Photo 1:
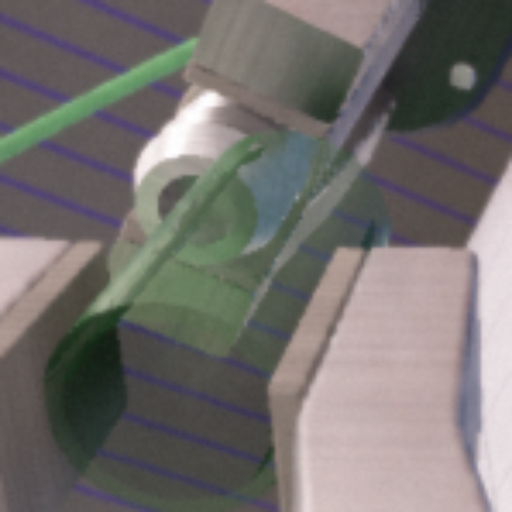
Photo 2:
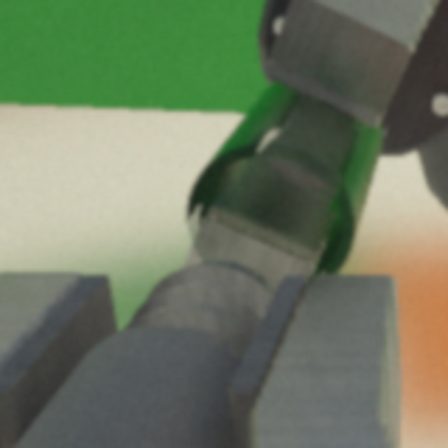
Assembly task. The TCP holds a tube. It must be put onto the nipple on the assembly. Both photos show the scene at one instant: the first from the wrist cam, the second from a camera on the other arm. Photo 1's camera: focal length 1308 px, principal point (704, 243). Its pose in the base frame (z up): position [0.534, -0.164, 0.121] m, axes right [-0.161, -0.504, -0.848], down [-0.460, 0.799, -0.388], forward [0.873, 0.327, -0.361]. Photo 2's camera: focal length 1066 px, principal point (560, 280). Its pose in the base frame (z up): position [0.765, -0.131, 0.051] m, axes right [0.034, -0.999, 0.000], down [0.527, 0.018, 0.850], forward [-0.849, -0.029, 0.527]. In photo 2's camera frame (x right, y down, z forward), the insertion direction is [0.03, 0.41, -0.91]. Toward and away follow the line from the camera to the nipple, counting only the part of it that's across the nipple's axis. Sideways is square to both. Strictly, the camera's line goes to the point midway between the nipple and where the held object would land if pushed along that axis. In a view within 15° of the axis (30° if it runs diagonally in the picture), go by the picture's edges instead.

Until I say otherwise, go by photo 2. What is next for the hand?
Shift the tube 10.7 mm farther from the camera. Then push it straight on.
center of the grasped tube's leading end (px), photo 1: (294, 218)
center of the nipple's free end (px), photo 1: (196, 210)
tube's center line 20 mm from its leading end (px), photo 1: (235, 312)
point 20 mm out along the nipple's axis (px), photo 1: (128, 296)
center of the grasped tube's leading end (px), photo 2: (271, 224)
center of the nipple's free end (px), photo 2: (225, 309)
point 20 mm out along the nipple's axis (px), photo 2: (263, 242)
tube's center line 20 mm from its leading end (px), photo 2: (298, 170)
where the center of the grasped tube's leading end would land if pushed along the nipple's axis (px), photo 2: (265, 234)
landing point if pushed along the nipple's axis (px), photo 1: (302, 206)

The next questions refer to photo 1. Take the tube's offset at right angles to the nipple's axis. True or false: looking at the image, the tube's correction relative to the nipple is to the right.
False
